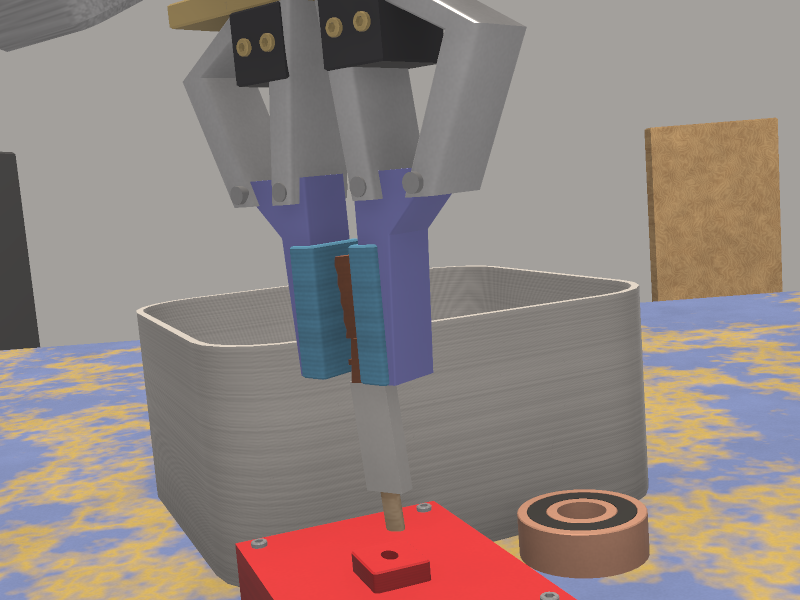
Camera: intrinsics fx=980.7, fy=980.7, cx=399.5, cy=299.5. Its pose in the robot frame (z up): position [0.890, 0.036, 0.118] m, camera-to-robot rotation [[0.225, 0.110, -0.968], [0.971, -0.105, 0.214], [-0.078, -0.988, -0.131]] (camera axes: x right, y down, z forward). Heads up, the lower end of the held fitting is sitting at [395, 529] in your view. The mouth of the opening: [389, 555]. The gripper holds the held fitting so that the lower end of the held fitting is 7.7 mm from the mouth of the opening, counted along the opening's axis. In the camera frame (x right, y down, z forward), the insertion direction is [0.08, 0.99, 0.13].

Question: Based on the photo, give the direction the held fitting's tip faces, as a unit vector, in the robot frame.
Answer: [0.04, 0.07, -1.00]
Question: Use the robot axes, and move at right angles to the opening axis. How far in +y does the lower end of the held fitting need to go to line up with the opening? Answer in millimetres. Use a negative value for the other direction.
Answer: -1.3
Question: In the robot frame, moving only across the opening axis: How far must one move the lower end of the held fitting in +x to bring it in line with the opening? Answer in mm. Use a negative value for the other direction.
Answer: -3.7
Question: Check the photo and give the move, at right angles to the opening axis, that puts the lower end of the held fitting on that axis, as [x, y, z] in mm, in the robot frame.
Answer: [-3.7, -1.3, 0.0]
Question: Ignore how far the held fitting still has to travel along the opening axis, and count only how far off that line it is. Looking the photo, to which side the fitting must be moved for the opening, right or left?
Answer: Left
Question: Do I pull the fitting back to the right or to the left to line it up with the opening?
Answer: left
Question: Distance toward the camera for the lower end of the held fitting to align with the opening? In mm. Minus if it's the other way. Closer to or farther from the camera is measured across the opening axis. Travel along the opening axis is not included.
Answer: -3.4
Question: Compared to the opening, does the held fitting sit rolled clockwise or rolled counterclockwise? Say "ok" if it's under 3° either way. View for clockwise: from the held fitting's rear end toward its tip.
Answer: Counterclockwise
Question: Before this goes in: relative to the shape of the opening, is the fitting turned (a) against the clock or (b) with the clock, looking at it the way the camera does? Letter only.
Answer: a
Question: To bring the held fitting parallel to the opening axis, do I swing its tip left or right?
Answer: Left
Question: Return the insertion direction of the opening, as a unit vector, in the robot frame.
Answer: [0.00, 0.00, -1.00]
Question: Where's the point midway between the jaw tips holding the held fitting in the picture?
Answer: [366, 374]
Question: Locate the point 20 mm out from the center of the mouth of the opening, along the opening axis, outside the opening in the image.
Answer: [383, 476]
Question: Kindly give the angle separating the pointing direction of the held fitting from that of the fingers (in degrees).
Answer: 4°
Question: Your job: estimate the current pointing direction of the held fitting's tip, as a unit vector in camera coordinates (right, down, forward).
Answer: [0.15, 0.98, 0.10]
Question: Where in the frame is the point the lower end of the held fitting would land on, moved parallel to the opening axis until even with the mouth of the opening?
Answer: [398, 559]
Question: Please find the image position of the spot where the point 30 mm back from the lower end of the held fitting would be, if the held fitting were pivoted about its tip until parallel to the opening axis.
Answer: [385, 407]
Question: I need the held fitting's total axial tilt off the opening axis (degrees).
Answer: 4°
